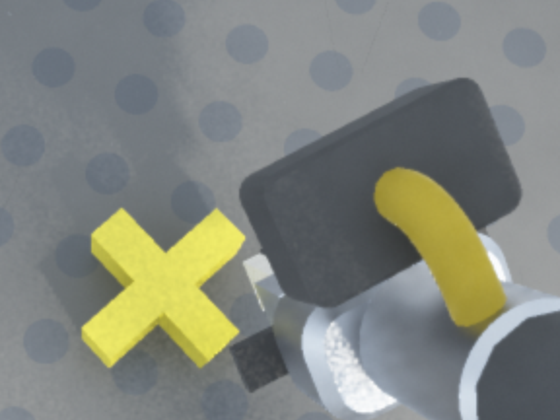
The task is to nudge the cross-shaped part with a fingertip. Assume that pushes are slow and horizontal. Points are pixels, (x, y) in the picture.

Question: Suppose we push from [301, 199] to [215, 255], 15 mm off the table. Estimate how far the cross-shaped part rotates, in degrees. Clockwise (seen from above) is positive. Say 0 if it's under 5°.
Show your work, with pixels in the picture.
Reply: In the picture, it goes mostly left.
The center of mass is at [161, 289].
The push's line passes through the center of mass.
Pushing left, through the center of mass, slides it with almost no turn.
Answer: 0
